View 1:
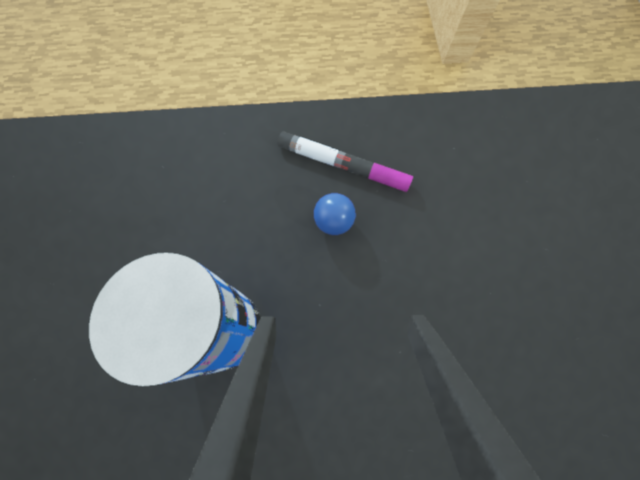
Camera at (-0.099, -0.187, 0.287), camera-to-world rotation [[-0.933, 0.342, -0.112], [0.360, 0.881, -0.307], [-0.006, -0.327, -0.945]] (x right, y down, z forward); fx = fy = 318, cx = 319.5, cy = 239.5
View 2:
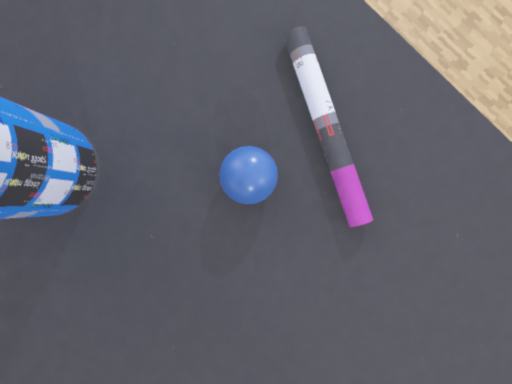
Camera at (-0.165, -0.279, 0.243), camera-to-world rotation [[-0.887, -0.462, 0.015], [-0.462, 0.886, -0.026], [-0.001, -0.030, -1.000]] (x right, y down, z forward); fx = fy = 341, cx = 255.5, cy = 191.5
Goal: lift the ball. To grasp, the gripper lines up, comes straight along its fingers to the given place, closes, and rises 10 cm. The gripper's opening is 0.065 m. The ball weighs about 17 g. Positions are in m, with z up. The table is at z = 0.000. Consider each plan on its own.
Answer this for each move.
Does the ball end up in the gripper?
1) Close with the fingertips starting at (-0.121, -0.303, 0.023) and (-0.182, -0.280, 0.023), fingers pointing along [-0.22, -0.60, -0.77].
Yes
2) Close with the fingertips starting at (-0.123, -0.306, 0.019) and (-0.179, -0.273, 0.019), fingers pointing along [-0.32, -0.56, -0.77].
Yes
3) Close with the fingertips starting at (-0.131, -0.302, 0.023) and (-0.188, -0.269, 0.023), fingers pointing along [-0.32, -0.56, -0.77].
Yes
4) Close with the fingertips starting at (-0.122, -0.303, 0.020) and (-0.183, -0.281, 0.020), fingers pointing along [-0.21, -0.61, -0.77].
Yes
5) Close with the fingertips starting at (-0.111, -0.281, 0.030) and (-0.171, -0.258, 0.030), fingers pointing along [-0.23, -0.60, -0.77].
No
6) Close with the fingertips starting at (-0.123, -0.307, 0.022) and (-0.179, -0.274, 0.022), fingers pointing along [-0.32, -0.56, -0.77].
Yes
